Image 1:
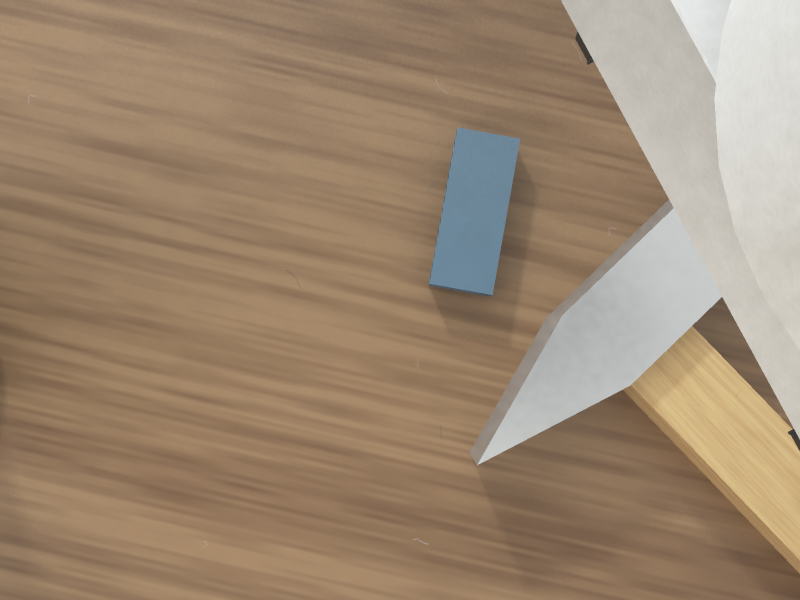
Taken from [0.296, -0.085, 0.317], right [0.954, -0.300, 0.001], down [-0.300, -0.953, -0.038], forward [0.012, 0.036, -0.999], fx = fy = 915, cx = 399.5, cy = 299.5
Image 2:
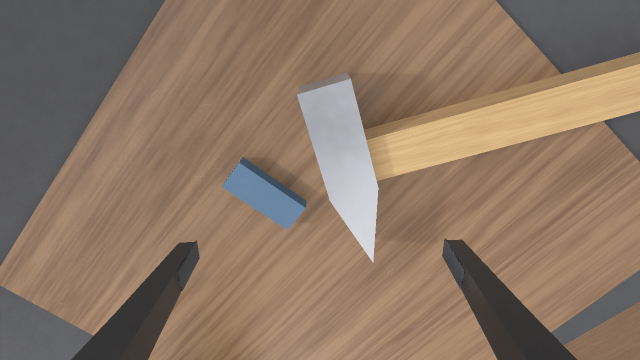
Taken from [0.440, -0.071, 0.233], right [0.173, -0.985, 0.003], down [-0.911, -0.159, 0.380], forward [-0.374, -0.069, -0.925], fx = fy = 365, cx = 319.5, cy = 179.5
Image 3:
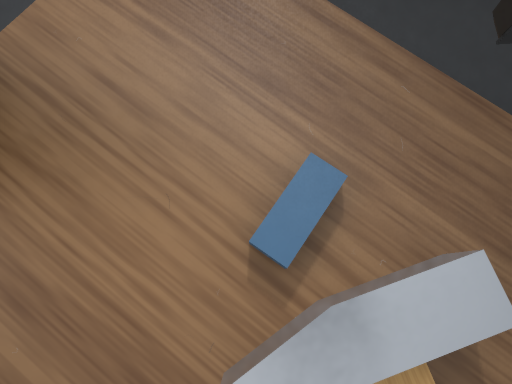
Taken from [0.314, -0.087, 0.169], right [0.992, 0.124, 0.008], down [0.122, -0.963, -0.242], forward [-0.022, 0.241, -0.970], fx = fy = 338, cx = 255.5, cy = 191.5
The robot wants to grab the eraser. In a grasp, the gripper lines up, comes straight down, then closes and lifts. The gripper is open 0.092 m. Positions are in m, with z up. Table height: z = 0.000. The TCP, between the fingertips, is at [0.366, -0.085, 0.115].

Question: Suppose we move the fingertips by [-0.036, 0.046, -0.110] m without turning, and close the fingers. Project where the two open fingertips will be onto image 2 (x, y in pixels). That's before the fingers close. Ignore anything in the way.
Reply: [177, 195] and [312, 193]

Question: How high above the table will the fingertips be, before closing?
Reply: 0.006 m

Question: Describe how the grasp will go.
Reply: It's held firmly, and lifts cleanly.

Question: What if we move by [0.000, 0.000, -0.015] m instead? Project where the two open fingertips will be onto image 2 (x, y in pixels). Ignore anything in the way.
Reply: [210, 229] and [432, 227]

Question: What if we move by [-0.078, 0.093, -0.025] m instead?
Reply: [19, 324] and [203, 323]

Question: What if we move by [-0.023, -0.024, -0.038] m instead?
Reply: [267, 253] and [450, 251]
